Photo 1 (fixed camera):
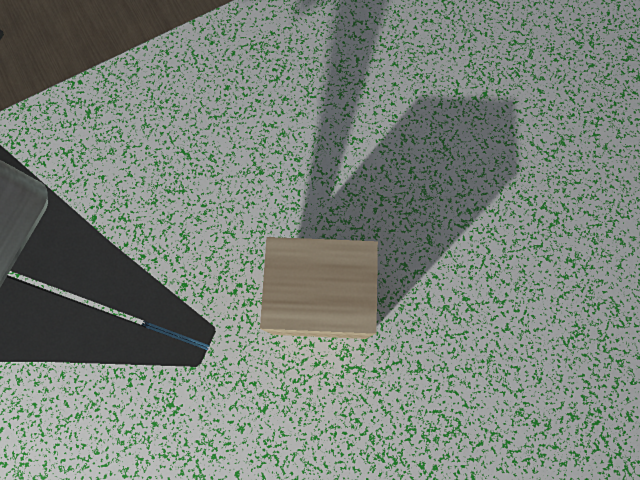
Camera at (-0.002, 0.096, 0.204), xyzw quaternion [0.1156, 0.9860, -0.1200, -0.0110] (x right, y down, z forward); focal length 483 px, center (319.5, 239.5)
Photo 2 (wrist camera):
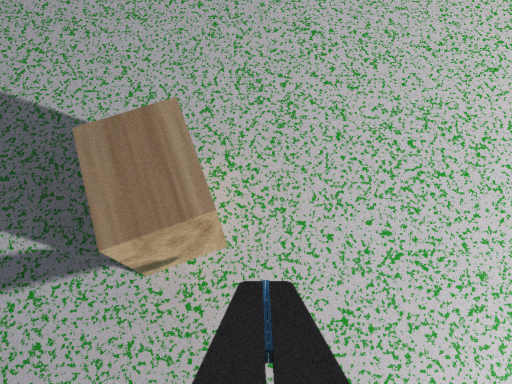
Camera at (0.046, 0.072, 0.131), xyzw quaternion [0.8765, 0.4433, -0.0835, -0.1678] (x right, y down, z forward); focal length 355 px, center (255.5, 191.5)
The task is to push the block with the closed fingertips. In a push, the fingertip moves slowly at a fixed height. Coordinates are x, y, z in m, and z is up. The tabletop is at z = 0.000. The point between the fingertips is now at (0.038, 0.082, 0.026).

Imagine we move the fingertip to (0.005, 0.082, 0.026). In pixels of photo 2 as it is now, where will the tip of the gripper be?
(201, 200)

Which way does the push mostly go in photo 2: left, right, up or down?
up

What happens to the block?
It slides, and turns counterclockwise by about 10° (seen from above).
